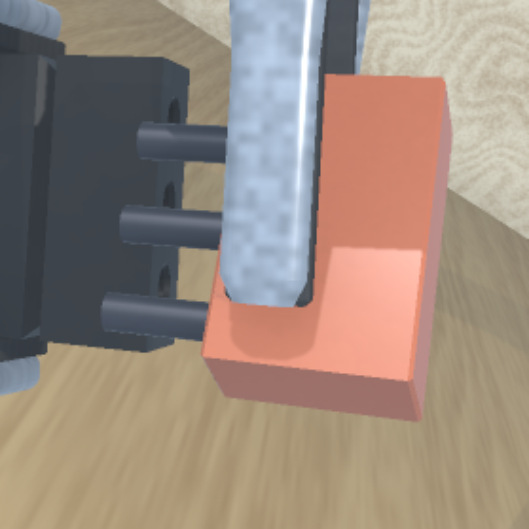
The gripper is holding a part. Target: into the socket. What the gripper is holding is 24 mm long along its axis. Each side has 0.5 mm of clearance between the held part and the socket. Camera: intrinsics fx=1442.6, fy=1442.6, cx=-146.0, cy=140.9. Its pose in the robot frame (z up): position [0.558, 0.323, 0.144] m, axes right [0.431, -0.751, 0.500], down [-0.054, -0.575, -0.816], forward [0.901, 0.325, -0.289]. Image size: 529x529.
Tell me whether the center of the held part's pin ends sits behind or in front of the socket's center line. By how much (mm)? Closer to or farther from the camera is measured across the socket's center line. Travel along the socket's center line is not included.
17.4 mm in front

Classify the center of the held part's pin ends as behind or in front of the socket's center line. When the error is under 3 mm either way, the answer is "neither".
In front

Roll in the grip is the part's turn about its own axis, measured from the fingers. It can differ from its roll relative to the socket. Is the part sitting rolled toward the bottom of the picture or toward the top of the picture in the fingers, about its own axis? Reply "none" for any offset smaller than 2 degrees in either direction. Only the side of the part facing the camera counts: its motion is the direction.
Up

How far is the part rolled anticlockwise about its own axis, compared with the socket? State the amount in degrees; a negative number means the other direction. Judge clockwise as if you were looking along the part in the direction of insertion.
-25.2

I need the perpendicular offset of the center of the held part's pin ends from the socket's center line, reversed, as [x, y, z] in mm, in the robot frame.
[17.5, -0.1, -0.1]

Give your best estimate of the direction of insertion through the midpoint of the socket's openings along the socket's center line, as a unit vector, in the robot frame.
[0.00, 0.84, -0.54]

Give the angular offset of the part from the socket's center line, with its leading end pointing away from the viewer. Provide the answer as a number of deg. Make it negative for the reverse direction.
2.5

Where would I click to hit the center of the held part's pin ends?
(125, 223)

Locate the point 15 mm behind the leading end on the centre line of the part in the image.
(307, 237)

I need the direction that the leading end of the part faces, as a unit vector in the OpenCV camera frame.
[-0.88, -0.05, 0.47]

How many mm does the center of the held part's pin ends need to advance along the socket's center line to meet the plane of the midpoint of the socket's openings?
0.4 mm

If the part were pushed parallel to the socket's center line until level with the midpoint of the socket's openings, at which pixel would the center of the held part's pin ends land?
(120, 223)

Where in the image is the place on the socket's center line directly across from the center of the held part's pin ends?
(173, 205)

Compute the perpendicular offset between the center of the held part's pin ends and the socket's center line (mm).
17.5
